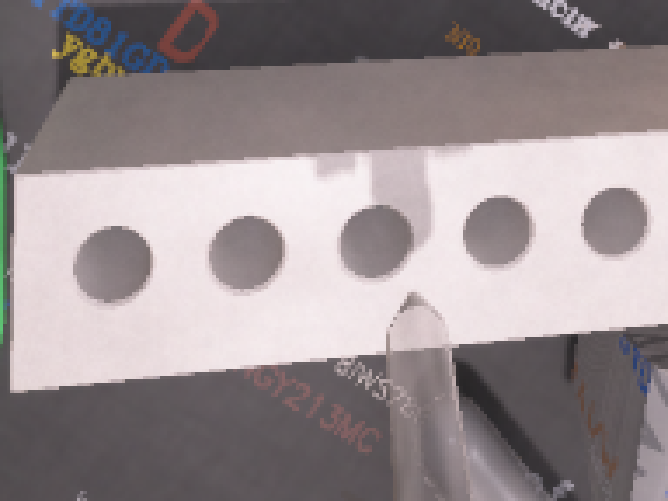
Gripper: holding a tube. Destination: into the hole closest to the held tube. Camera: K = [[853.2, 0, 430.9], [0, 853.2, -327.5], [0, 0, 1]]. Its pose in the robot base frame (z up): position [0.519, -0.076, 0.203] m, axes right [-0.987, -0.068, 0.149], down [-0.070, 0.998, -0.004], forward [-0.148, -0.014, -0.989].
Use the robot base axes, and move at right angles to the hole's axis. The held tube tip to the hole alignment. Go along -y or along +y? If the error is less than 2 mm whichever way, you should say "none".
-y

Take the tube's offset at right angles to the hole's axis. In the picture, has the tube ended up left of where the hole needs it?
No

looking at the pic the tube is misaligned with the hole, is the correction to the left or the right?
to the left

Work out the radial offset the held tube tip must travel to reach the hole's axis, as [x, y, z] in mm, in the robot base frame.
[6.7, -4.3, 0.0]

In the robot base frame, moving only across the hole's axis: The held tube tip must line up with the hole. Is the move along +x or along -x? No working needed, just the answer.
+x

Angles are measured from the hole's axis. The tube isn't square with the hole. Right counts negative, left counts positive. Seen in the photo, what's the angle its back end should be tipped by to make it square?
-3°

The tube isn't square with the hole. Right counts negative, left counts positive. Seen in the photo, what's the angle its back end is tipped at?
3°

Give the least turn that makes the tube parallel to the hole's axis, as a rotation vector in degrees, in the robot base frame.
[-1, -3, 0]

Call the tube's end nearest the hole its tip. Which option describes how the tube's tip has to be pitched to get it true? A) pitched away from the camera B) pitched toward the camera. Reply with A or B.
B

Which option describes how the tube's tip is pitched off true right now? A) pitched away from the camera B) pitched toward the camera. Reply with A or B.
A

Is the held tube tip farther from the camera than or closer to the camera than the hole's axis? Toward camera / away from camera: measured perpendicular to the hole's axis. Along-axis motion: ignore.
farther
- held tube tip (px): [413, 298]
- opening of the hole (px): [375, 244]
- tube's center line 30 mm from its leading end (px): [427, 440]
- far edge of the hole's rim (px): [380, 279]
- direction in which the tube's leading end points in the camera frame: [-0.09, 0.03, 1.00]
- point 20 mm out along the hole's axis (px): [384, 321]
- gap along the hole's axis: 8.9 mm
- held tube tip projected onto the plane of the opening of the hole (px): [407, 265]
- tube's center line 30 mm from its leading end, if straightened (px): [439, 444]
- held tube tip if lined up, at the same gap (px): [379, 276]
